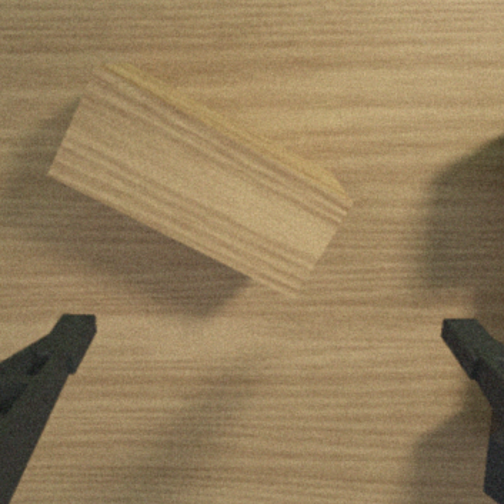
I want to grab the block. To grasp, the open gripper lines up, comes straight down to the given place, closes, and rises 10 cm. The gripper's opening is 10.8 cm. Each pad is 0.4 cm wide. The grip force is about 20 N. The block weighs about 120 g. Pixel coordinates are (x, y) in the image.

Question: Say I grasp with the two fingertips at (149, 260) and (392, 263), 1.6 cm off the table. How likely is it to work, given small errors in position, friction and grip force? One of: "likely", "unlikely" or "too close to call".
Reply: unlikely
